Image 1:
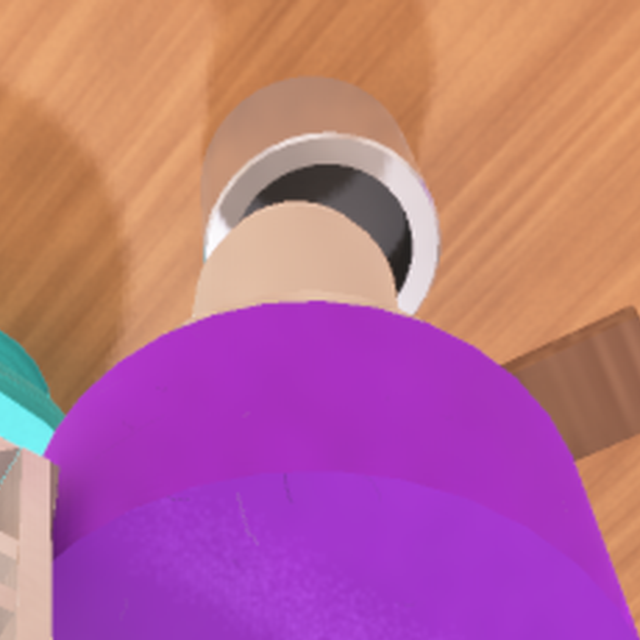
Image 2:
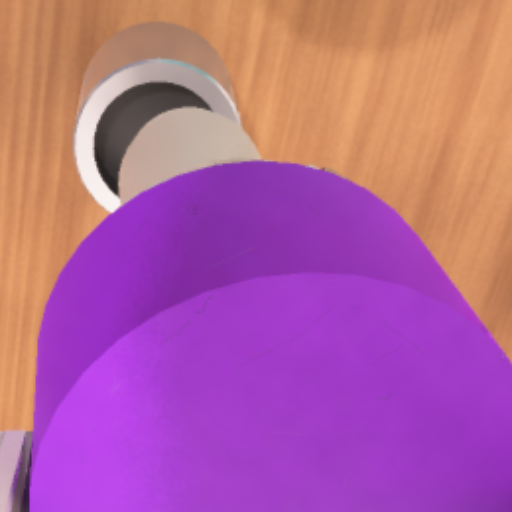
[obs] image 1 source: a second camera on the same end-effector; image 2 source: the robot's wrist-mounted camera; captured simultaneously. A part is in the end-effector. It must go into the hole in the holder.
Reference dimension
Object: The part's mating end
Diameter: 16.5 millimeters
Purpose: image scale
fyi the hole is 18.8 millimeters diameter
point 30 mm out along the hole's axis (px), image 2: (160, 229)
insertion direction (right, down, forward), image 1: [0.01, -0.57, 0.82]
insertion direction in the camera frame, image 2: [-0.01, -0.57, 0.82]
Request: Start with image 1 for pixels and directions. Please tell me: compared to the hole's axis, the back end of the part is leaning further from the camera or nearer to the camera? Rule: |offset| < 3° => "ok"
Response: ok
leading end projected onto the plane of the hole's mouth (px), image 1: (287, 245)
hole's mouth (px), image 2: (158, 148)
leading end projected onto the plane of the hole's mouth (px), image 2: (183, 141)
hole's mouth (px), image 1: (322, 255)
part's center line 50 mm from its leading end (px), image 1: (299, 535)
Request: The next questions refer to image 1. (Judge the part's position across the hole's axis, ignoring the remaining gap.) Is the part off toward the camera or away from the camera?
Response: toward the camera
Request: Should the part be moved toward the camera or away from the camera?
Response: away from the camera
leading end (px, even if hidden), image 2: (186, 167)
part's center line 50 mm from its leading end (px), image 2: (235, 338)
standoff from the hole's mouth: 10.9 mm
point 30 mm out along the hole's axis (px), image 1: (350, 375)
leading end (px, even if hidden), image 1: (294, 283)
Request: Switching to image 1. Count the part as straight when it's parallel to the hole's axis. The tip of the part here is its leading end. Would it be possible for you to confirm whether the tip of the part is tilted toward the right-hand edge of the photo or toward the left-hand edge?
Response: It is tilted toward the right-hand edge.
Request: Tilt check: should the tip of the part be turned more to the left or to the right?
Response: left
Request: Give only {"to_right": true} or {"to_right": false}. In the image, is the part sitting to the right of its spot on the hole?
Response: {"to_right": false}
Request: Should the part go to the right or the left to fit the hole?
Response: It should go to the right.
